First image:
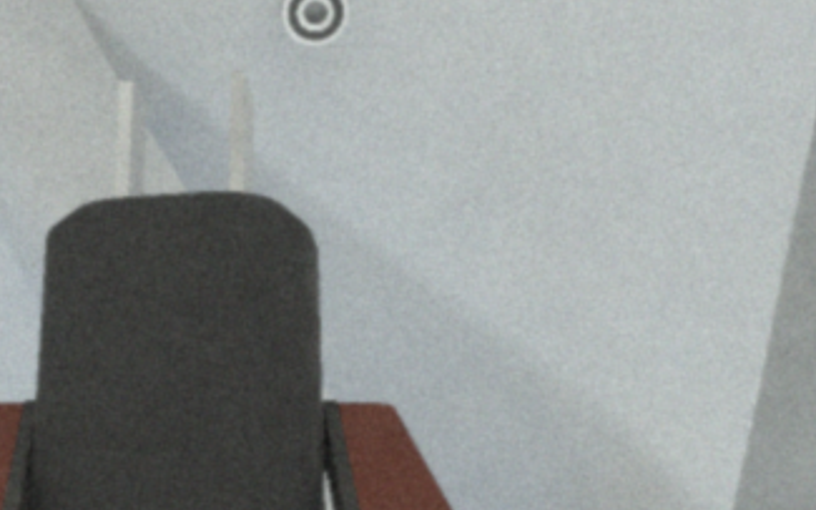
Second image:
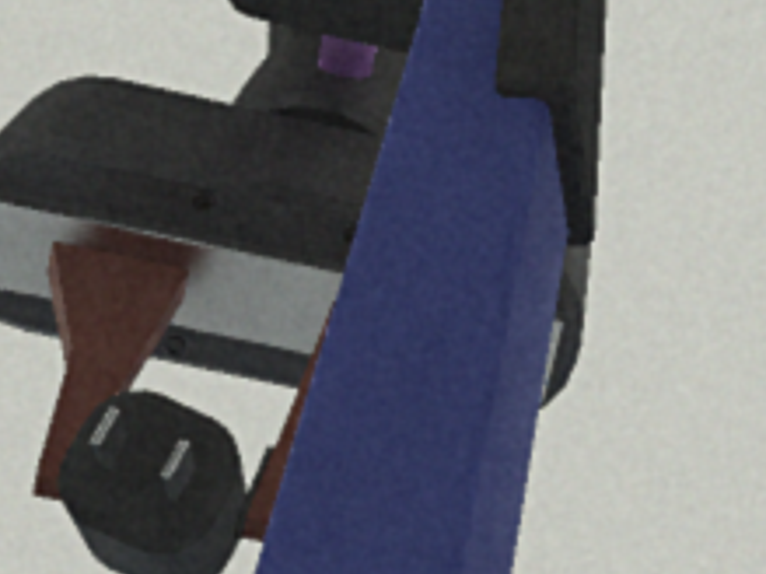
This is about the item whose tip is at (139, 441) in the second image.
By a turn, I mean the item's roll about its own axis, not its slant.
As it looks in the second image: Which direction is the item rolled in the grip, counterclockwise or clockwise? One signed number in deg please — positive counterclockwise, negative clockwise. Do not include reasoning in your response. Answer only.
-13
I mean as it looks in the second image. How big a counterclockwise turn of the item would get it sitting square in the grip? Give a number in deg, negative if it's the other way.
13
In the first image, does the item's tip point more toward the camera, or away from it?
away
